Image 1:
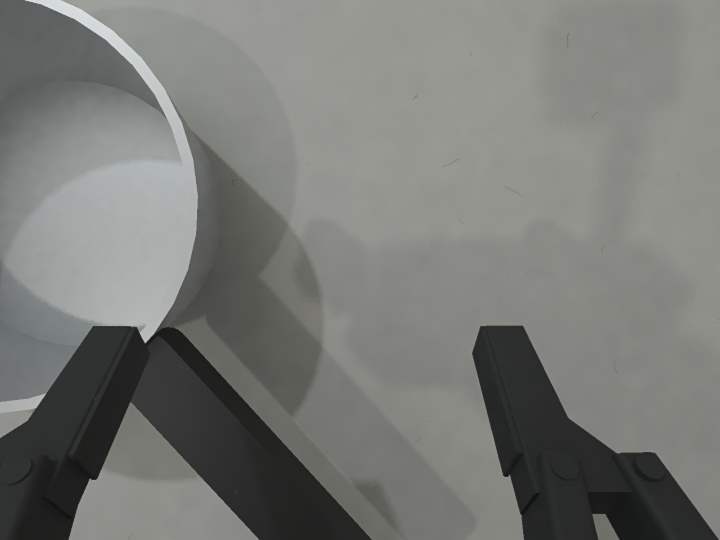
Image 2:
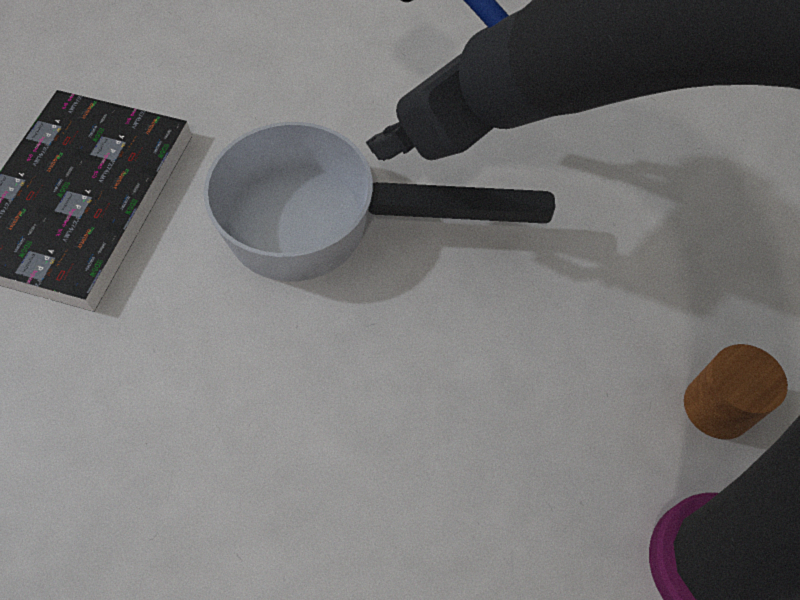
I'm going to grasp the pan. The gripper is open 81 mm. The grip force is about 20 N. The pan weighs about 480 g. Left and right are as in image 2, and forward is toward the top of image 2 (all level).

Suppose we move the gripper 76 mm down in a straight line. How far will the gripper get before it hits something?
About 31 mm
